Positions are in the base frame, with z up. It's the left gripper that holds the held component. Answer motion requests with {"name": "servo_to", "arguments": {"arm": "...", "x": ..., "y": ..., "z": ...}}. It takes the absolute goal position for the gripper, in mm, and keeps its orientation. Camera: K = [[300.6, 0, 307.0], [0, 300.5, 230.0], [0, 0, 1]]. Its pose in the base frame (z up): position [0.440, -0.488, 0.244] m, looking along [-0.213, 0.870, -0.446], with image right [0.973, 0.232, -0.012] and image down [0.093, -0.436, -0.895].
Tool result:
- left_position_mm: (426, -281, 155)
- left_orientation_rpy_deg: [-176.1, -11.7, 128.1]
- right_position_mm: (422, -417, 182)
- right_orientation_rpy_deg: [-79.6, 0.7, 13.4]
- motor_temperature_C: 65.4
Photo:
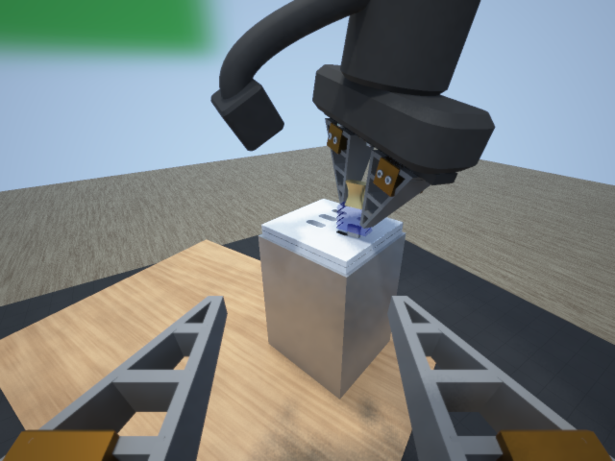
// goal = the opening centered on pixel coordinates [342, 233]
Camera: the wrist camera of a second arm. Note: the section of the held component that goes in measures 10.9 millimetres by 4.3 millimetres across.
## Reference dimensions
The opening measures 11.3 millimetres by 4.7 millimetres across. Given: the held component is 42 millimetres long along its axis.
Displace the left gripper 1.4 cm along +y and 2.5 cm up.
{"name": "servo_to", "arguments": {"arm": "left", "x": 426, "y": -267, "z": 180}}
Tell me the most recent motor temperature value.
65.4 C
